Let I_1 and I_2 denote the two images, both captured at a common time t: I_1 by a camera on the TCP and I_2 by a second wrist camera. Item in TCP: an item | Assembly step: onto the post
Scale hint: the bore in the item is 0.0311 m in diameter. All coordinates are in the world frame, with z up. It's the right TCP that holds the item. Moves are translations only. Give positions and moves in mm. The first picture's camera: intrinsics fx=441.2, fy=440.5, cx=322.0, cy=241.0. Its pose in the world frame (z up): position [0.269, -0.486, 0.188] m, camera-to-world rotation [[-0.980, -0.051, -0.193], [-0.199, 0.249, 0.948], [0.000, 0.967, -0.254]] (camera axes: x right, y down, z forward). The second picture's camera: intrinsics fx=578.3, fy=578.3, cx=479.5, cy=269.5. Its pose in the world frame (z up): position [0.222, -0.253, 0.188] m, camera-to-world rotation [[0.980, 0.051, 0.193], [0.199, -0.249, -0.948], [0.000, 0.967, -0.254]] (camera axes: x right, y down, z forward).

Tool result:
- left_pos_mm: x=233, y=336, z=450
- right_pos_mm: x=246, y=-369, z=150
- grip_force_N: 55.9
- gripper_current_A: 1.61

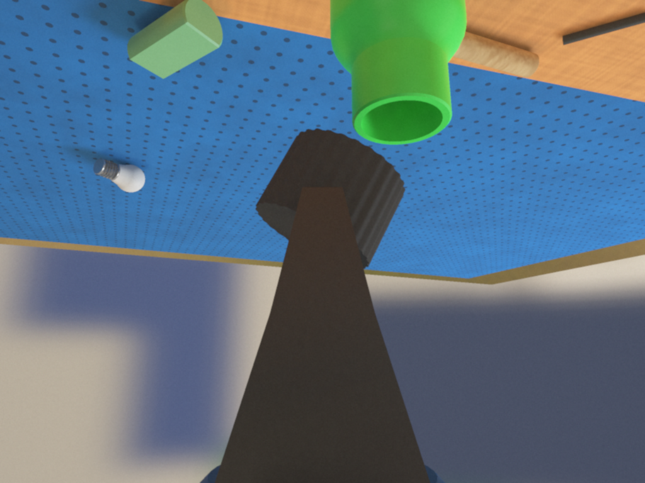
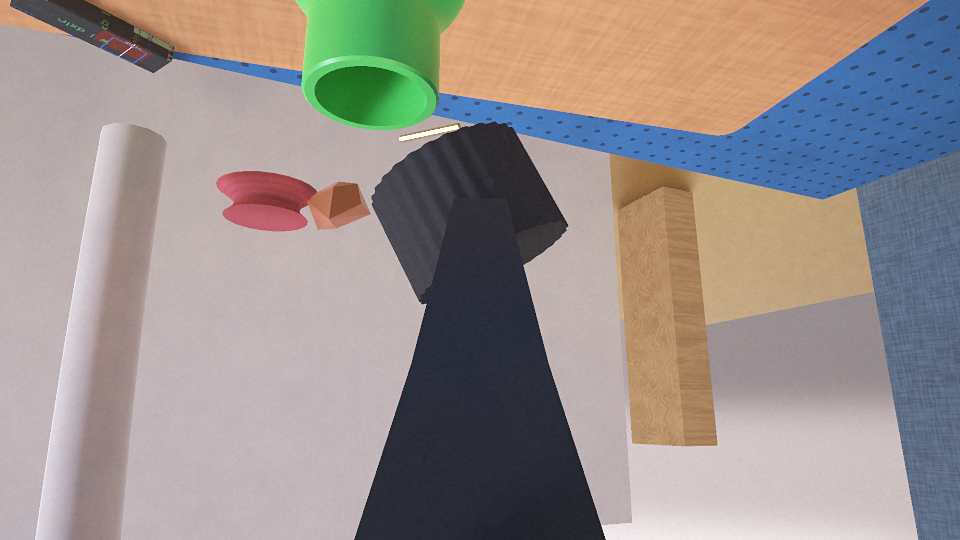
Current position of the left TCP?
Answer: x=233, y=336, z=450
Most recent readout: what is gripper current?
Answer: 1.61 A
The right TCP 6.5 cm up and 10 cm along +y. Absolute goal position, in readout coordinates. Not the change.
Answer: x=246, y=-269, z=215
